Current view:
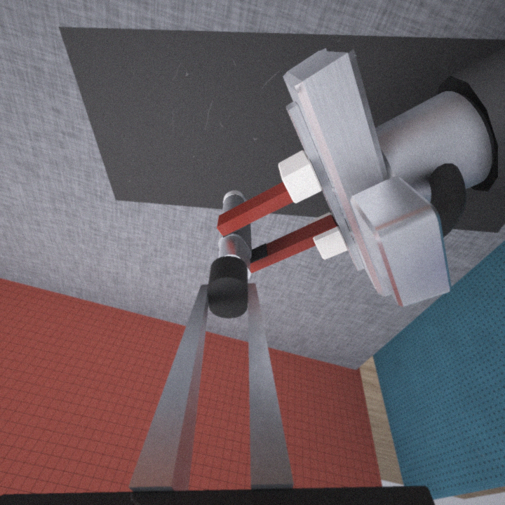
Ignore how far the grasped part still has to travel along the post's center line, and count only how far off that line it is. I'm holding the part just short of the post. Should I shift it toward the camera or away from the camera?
I should shift it away from the camera.
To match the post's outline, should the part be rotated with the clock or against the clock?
against
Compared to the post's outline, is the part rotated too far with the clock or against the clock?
with
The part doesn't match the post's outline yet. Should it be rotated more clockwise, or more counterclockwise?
It should be rotated more counterclockwise.
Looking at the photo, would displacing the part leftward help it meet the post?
No
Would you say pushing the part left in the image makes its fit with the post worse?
Yes
